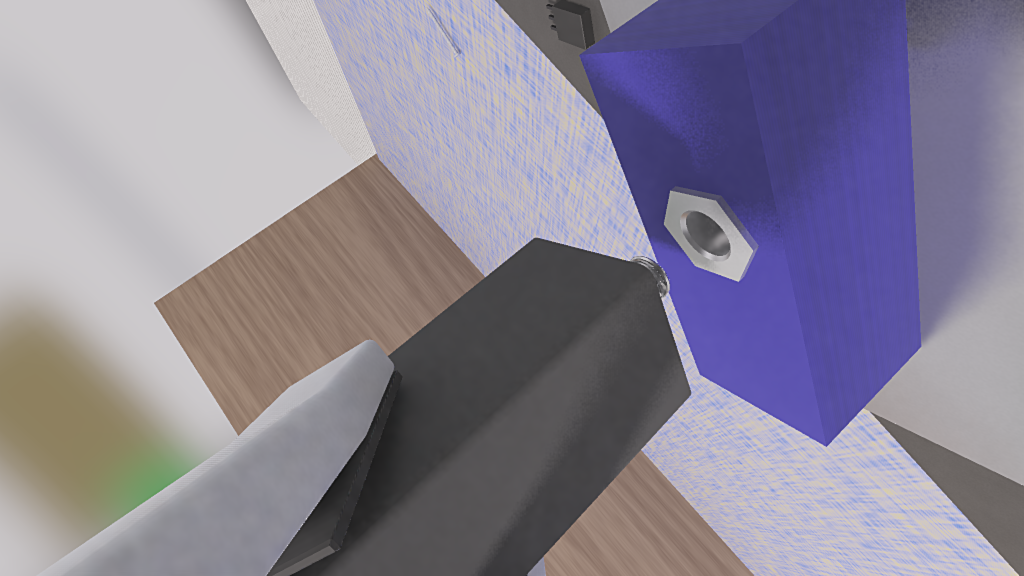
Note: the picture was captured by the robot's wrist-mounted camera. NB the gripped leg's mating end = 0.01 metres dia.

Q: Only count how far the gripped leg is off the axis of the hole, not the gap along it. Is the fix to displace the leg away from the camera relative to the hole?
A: No
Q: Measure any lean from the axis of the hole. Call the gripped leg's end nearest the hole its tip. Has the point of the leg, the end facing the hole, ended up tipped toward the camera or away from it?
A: Away from it
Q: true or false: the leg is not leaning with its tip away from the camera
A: false
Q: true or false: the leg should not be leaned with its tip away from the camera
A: true
